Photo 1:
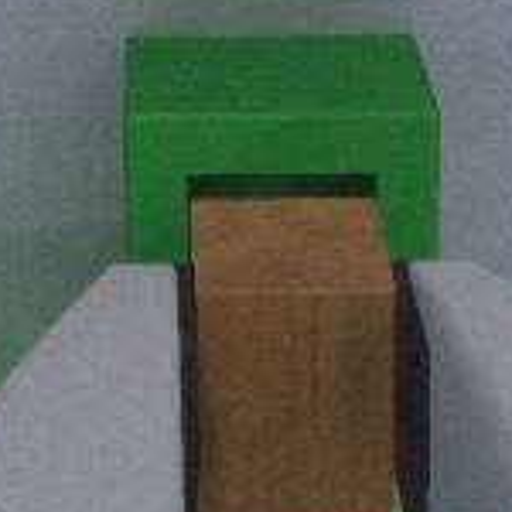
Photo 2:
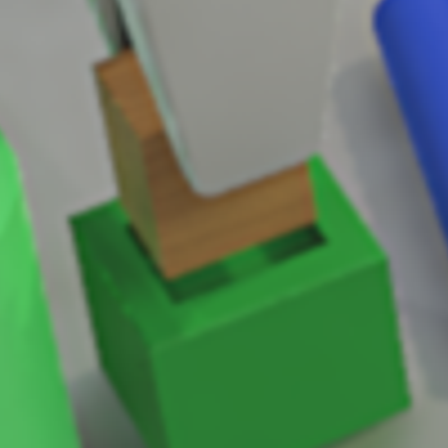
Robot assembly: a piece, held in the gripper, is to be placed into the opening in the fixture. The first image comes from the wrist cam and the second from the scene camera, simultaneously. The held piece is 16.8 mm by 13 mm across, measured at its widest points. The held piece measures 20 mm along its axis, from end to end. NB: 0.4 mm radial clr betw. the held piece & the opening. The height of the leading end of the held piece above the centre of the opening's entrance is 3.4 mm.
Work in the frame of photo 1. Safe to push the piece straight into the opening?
Yes. It's lined up and straight, so slide it straight in.
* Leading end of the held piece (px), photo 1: [282, 309]
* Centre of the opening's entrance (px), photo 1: [281, 288]
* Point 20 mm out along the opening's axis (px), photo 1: [294, 388]
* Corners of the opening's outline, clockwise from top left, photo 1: [186, 175], [377, 172], [375, 400], [188, 402]
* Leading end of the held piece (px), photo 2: [218, 211]
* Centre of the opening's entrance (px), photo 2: [226, 233]
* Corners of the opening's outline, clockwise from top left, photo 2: [122, 224], [277, 163], [330, 243], [173, 306]
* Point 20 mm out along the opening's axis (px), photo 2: [199, 94]
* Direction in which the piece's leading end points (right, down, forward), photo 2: [0.09, 0.74, 0.66]
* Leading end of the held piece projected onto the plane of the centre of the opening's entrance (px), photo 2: [222, 234]
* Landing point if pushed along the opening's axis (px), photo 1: [280, 293]
